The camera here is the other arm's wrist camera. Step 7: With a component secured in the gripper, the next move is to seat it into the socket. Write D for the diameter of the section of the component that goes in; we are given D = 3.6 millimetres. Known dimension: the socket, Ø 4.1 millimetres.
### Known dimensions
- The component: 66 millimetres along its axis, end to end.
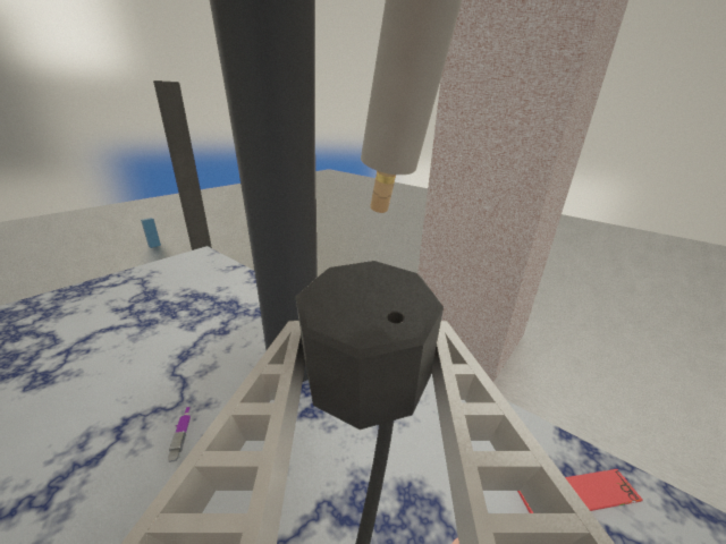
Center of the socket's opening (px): [395, 317]
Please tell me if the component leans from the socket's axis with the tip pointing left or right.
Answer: Left
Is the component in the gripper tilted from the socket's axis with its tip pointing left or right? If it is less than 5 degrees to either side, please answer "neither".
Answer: Left
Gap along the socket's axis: 27.6 mm
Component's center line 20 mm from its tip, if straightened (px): [382, 91]
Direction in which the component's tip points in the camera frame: [-0.17, 0.76, 0.63]
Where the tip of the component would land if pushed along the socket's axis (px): [375, 314]
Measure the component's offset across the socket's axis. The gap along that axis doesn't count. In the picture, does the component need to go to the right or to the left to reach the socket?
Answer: It needs to go to the right.
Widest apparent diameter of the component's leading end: 18 px
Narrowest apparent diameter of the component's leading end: 8 px
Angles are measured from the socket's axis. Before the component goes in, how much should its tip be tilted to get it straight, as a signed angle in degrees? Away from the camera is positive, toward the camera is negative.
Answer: -4°
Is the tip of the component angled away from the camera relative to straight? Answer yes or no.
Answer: yes
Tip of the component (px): [379, 208]
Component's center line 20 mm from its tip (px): [403, 95]
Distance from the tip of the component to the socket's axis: 4.9 mm
